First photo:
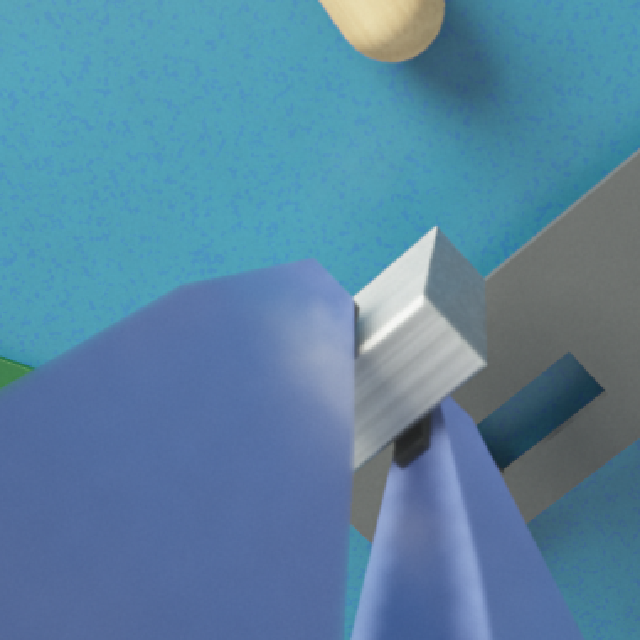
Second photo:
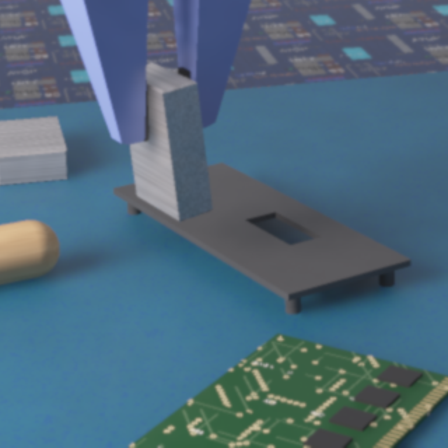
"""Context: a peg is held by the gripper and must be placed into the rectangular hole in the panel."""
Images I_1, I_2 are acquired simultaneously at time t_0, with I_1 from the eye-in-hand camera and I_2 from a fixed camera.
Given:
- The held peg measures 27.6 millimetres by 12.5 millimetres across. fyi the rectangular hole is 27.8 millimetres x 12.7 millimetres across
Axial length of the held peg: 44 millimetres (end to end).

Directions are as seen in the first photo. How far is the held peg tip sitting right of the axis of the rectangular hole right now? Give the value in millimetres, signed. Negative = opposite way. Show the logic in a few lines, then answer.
Tip at (401, 302), rectangular hole at (535, 414)
Gap along the axis ≈ 17.7 mm
Pushed straight in, it lands at (403, 270)
Its miss has a component of 112.3 px left
Scale that way ≈ 5.04 px/mm
Offset = 112.3 / 5.04 = 22.3 mm
=> -22.3
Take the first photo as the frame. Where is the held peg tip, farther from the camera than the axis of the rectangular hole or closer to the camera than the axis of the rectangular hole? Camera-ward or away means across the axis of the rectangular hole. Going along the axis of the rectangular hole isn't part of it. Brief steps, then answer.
The first photo: tip at (401, 302), rectangular hole at (535, 414)
The second photo: tip at (174, 204), rectangular hole at (282, 228)
Let g be the gap along the axis, d the offset away from the first photo's camera, and s the offset to the right in the first photo
s ≈ -22.3 mm
In the first photo it looks -24.3 mm out along the axis: 0.47 g + 0.88 d + 0.11 s = -24.3
In the second photo it looks 8.2 mm out along the axis: 0.93 g + 0.37 s = 8.2
Solving: g = 17.7 mm, d = -34.3 mm
=> Closer
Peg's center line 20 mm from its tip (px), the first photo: (391, 338)
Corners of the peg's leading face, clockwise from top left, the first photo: (325, 325), (436, 230), (479, 278), (368, 370)
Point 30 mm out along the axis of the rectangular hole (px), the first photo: (556, 494)
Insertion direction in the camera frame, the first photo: [-0.02, -0.32, 0.95]
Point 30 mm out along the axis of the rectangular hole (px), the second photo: (280, 144)
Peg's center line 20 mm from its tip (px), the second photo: (166, 147)
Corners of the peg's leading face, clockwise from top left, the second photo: (140, 197), (169, 187), (210, 211), (180, 221)
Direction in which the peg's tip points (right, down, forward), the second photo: [0.13, 0.95, 0.30]
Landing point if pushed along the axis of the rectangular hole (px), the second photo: (176, 254)
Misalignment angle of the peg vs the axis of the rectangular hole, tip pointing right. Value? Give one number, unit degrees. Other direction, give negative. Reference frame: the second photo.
5
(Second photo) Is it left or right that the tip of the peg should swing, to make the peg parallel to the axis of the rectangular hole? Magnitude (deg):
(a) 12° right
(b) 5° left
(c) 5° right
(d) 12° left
b
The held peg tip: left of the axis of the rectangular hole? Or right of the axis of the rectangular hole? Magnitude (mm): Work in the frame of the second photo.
35.5 mm left
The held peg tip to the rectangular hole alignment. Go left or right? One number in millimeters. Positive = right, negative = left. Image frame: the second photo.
35.5
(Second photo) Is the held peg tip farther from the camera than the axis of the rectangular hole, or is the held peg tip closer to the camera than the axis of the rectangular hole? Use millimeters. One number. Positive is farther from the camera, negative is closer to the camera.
-20.7
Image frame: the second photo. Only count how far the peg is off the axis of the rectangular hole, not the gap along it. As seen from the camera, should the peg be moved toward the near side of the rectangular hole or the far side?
far
